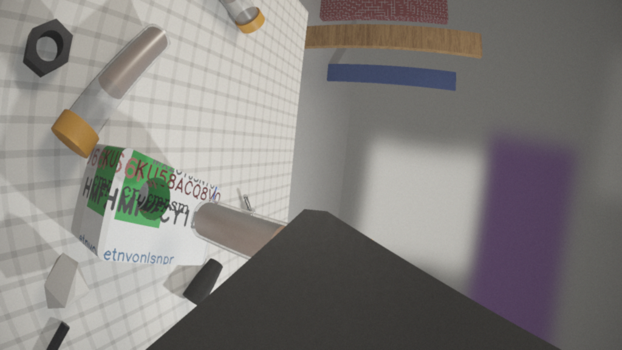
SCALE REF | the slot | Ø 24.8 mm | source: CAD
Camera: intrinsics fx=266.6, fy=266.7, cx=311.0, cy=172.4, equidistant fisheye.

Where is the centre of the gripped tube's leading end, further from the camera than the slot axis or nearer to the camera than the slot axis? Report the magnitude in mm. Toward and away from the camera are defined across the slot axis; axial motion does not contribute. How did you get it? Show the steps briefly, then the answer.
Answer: Tip at (205, 218), slot at (154, 198)
Gap along the axis ≈ 27.4 mm
Pushed straight in, it lands at (173, 208)
Its miss has a component of 21.0 px further from the camera
Scale that way ≈ 1.23 px/mm
Offset = 21.0 / 1.23 = 17.1 mm
So: Further, 17.1 mm

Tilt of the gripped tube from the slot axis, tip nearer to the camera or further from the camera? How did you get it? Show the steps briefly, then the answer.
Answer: Tip at (205, 218)
30 mm back along its center line: (246, 234)
If it were straight, that would be at (249, 231)
The difference has a component of 2.0 px nearer to the camera
At about 1.02 px/mm, that's 2.0 / 1.02 = 2.0 mm
Its rear end leans asin(2.0 / 30) = 4° that way, so its tip points further from the camera
So: Further

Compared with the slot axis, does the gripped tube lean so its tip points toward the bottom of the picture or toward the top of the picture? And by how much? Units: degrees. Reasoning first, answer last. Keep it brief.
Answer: Tip at (205, 218)
30 mm back along its center line: (246, 234)
If it were straight, that would be at (249, 231)
The difference has a component of 3.7 px toward the bottom of the picture
At about 1.98 px/mm, that's 3.7 / 1.98 = 1.9 mm
Its rear end leans asin(1.9 / 30) = 4° that way, so its tip points toward the top of the picture
So: Up, 4 deg
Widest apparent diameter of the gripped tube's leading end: 37 px
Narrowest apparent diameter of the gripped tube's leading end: 25 px
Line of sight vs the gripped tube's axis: 46 deg
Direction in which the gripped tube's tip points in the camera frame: [-0.90, -0.16, 0.41]
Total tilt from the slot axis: 5 deg
